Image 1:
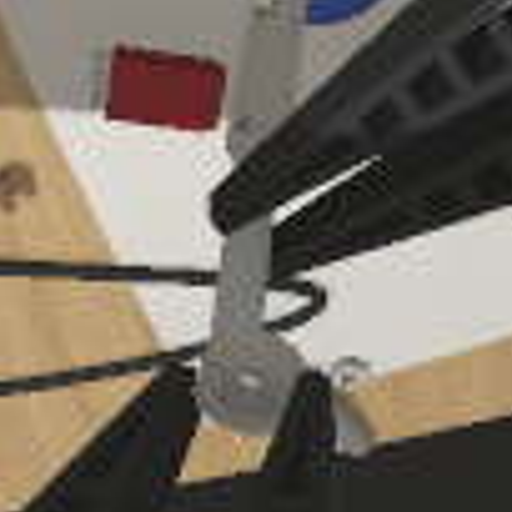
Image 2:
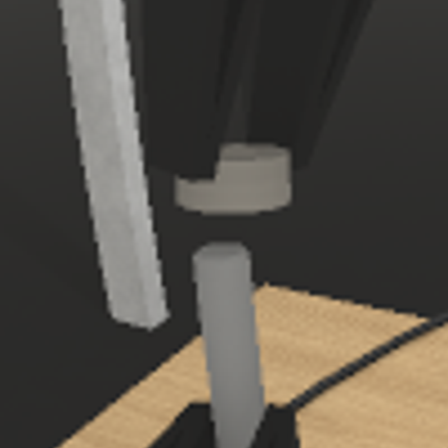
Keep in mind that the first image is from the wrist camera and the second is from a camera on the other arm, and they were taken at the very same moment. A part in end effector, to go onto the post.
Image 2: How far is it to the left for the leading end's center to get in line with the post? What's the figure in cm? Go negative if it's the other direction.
+0.24

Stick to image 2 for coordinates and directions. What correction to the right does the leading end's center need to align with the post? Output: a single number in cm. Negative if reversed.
-0.24

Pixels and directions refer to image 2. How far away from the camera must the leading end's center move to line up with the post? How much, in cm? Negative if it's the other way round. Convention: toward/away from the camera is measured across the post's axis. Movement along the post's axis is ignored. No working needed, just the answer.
+0.94

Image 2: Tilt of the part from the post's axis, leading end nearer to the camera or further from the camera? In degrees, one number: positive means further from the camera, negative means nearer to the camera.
-4

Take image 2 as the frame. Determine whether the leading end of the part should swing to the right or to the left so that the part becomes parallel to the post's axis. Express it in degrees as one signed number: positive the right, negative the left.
+4
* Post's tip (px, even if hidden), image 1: (233, 358)
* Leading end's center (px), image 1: (255, 364)
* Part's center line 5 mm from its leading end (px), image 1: (249, 392)
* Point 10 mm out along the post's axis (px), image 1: (228, 410)
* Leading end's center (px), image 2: (233, 202)
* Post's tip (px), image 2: (220, 250)
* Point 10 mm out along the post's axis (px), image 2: (213, 180)
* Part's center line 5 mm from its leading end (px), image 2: (233, 163)
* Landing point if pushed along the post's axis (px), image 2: (240, 270)
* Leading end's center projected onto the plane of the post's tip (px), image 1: (259, 317)

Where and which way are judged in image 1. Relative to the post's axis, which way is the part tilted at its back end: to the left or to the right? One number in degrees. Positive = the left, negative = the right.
+5

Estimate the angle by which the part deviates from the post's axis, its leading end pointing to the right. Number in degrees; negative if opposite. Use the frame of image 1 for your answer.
+5

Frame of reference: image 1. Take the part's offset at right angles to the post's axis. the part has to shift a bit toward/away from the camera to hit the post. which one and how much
away, 9.2 mm

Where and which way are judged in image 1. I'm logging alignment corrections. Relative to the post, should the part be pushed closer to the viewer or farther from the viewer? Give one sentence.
It should be pushed farther from the viewer.
